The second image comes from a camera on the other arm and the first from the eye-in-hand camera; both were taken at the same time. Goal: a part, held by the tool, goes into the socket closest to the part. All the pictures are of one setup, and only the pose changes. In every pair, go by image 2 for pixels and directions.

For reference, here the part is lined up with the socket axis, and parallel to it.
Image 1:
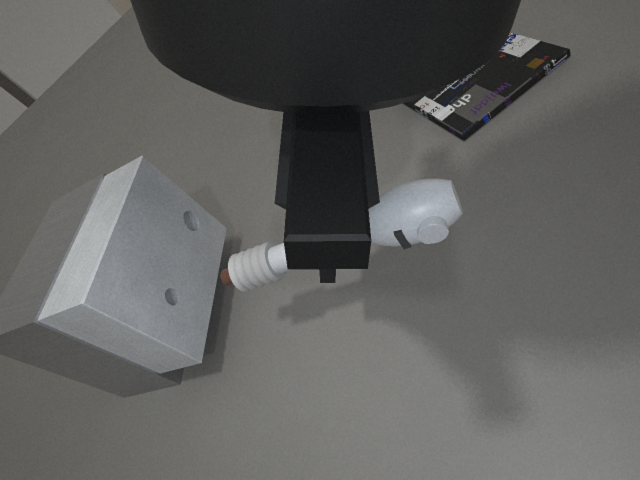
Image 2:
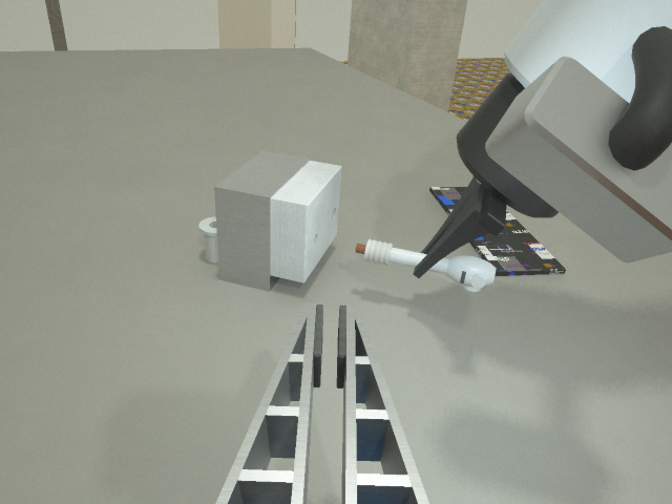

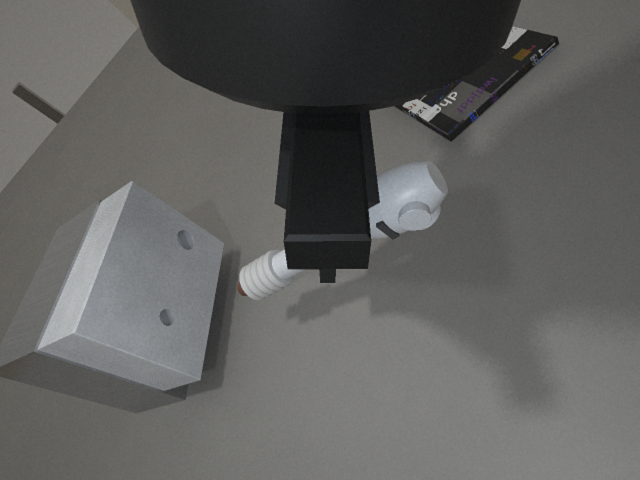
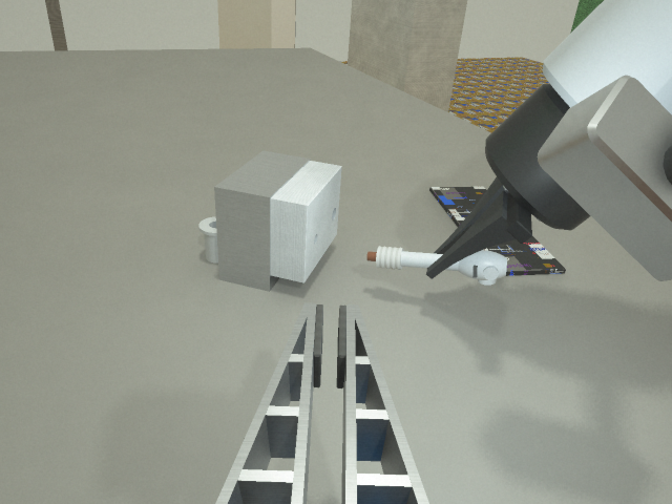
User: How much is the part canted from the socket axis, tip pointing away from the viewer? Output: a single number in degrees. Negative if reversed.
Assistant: 5
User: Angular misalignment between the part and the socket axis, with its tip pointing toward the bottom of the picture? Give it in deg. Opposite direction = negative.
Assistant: 7
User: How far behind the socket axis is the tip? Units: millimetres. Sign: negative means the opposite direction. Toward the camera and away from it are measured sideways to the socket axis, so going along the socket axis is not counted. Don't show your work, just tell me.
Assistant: 6.7
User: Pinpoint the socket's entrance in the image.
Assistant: (315, 239)
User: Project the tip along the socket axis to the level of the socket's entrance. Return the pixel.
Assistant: (317, 245)
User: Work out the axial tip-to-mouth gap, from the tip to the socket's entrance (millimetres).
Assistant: 29.1 mm
